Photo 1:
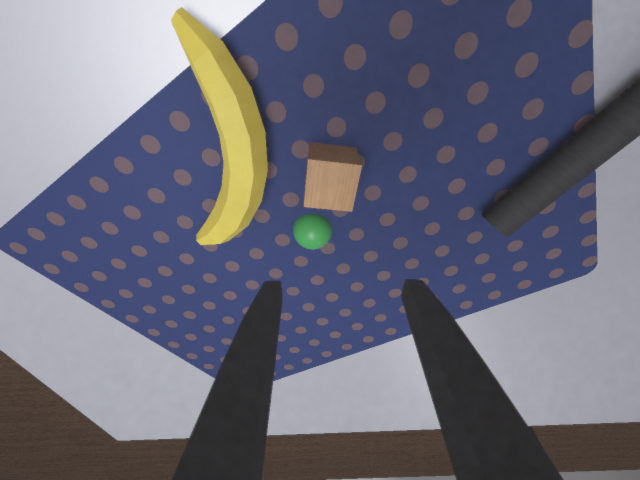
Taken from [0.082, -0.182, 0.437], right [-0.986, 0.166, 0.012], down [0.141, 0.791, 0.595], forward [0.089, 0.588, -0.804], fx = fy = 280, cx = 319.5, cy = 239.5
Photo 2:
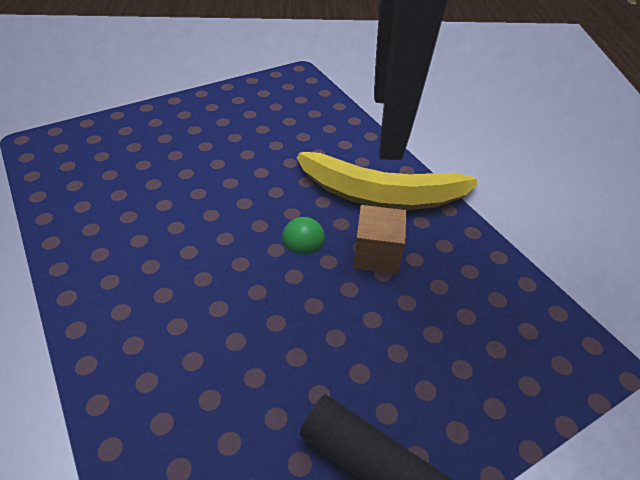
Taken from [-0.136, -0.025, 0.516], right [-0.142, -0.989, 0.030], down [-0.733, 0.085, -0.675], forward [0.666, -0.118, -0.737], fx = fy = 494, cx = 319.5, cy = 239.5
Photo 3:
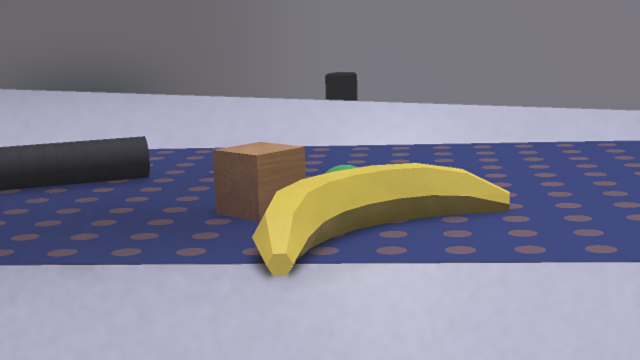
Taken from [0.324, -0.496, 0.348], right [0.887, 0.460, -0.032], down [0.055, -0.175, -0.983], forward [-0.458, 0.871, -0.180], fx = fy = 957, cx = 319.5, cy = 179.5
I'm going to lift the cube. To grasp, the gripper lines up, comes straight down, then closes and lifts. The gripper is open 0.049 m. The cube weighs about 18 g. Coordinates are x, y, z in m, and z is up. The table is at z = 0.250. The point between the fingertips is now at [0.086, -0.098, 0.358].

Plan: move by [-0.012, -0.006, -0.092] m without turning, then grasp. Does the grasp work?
No.

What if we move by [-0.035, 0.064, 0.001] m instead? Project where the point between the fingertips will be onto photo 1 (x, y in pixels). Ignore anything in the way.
[424, 365]

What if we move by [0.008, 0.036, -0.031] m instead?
[331, 294]

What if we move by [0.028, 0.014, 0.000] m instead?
[282, 317]

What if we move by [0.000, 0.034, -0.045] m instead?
[344, 271]
